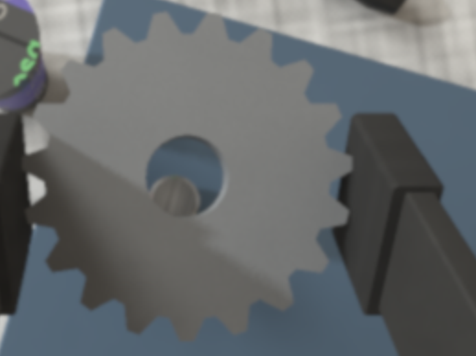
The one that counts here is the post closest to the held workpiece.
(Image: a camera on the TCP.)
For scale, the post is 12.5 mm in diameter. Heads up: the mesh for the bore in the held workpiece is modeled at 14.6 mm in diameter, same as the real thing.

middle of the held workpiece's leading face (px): x=184, y=177
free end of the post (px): x=174, y=200
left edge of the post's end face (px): x=152, y=200
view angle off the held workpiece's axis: 4°
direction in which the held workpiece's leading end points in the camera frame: [0.00, -0.01, 1.00]
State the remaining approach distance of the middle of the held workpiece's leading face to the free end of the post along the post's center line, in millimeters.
Hard to tell when looking along the axis: probably 24 to 42 mm. A look from the side would settle it.
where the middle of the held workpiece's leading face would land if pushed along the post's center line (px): x=174, y=188
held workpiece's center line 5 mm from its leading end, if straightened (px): x=186, y=175
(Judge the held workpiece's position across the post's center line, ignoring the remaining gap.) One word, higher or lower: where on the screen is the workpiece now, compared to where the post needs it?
higher
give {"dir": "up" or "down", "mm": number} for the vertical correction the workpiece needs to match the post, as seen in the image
{"dir": "down", "mm": 2.8}
